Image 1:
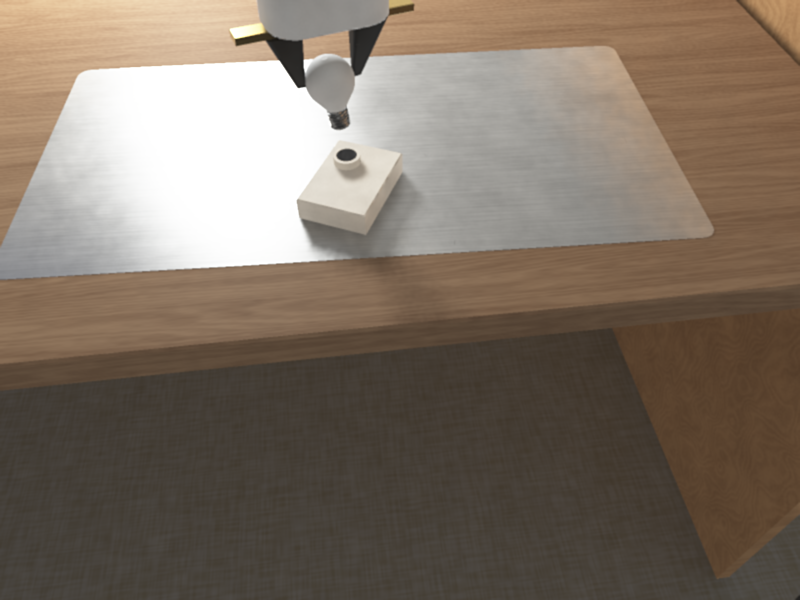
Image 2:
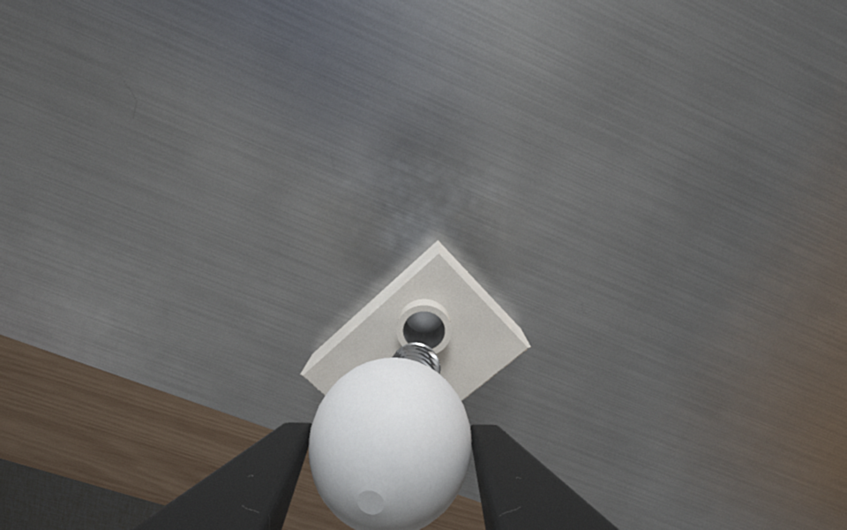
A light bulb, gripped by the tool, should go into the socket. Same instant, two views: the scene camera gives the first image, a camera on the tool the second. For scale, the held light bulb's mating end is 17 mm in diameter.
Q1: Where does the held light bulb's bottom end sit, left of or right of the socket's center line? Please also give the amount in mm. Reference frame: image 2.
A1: 2 mm left
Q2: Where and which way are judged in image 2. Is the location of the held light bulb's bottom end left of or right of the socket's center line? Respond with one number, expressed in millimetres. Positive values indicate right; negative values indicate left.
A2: -2
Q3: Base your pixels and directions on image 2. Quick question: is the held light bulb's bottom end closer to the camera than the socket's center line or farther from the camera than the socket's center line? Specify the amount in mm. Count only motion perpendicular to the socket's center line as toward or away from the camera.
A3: 1 mm closer
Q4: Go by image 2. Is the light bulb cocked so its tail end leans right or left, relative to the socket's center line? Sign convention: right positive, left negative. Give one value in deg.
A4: -7
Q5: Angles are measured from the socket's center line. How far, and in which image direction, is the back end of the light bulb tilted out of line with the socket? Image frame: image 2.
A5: 7° to the left
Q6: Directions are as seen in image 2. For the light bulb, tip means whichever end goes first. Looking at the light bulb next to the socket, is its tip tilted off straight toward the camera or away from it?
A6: Its tip is tilted off away from the camera.
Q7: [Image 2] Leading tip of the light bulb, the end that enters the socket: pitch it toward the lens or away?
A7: Toward the lens
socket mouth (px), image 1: (346,154)
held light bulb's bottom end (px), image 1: (340,124)
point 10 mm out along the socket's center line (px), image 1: (345,144)
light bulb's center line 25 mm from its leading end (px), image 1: (333,97)
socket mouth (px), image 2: (424,331)
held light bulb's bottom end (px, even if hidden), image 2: (416,364)
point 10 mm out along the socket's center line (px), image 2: (423,342)
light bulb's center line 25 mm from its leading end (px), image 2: (402,406)
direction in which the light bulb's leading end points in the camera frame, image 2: [0.13, -0.21, 0.97]
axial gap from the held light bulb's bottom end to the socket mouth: 30 mm
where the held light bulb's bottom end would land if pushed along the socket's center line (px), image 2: (418,328)
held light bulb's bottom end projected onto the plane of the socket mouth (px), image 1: (343,154)
